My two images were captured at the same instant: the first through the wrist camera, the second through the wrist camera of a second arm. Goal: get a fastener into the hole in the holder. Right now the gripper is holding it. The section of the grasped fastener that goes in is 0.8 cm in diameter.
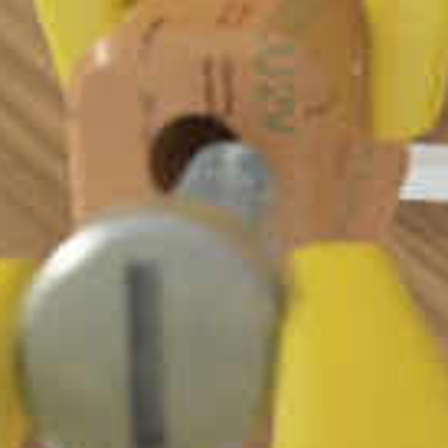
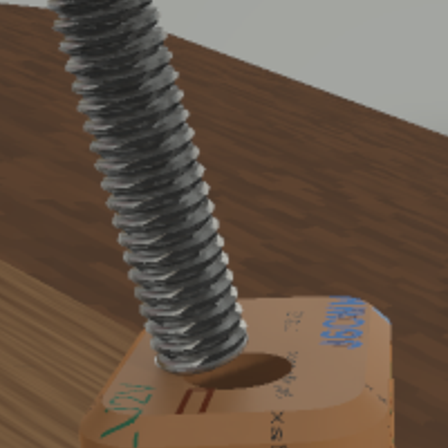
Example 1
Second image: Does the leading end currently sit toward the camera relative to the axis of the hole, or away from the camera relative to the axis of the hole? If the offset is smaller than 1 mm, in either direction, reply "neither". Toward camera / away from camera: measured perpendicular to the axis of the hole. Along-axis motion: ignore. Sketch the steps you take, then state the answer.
The second image: leading end at [203, 352], hole at [237, 370]
The first image: leading end at [229, 187], hole at [197, 162]
Let g be the gap along the axis, d the offset away from the second image's camera, and s the offset to the right in the second image
s ≈ -2.7 mm
In the second image it looks 1.7 mm out along the axis: 0.94 g + 0.33 d = 1.7
In the first image it looks 3.5 mm across the axis (right is positive): 0.74 d - 0.67 s = 3.5
Solving: g = 1.0 mm, d = 2.3 mm
Answer: away

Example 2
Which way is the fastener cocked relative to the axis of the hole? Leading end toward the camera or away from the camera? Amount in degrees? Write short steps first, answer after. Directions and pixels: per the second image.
If it were straight, the fastener would be seen about 72° from end-on
It's seen about 63° from end-on
Its back end leans 72 - 63 = 9° toward the camera, so its leading end points away from the camera
Answer: 9 degrees away

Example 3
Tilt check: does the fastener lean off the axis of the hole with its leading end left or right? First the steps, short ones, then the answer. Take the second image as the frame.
Leading end at [203, 352]
20 mm back along its center line: [138, 127]
If it were straight, that would be at [188, 112]
The difference has a component of 48.8 px left
At about 13.11 px/mm, that's 48.8 / 13.11 = 3.7 mm
Its back end leans asin(3.7 / 20) = 11° that way, so its leading end points right
Answer: right
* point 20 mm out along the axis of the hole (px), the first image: [131, 254]
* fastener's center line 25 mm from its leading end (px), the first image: [200, 246]
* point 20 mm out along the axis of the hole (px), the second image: [223, 127]
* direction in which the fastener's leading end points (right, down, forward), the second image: [0.17, 0.91, 0.38]
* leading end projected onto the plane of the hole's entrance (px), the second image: [204, 363]
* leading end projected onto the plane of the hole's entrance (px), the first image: [232, 183]
